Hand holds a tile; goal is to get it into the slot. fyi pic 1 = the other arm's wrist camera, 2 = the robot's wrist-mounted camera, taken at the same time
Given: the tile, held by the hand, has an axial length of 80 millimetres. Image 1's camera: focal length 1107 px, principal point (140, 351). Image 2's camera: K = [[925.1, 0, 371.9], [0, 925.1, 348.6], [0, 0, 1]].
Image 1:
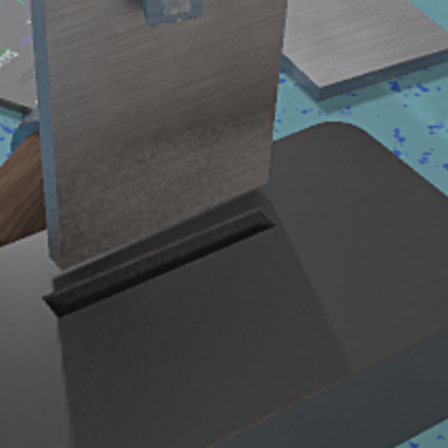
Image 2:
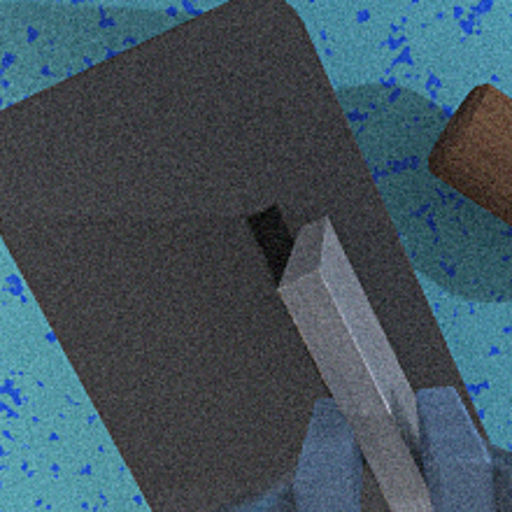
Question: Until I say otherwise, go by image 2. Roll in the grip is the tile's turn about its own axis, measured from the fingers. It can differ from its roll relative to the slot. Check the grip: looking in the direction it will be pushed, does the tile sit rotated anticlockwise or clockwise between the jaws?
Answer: It sits rotated anticlockwise between the jaws.

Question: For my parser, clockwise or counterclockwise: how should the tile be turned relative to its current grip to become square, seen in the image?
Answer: clockwise

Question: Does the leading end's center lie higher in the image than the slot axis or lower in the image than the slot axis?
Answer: Lower

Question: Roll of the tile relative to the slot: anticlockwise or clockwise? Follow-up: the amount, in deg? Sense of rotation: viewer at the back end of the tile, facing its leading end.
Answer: Anticlockwise, 1°

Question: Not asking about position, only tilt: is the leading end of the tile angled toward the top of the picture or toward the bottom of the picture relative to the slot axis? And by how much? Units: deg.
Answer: 0°

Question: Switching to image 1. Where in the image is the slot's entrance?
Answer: (164, 259)

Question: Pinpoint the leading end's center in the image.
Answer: (162, 218)

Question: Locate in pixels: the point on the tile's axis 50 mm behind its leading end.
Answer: (166, 37)

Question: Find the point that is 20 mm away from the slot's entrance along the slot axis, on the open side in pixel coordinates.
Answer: (166, 194)

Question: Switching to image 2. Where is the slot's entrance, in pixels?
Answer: (322, 339)

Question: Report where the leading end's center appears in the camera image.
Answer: (375, 346)

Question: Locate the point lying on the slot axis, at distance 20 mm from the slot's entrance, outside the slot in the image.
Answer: (320, 361)

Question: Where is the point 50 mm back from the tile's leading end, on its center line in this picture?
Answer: (388, 414)

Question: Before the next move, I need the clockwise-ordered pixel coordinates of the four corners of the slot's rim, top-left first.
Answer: (246, 218), (275, 205), (393, 453), (365, 465)

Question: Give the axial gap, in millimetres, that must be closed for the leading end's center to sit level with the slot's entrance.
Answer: 2.6 mm

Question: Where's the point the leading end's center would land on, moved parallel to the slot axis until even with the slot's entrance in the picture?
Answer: (375, 344)

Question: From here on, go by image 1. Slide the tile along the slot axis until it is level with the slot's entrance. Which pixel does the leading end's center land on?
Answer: (162, 227)
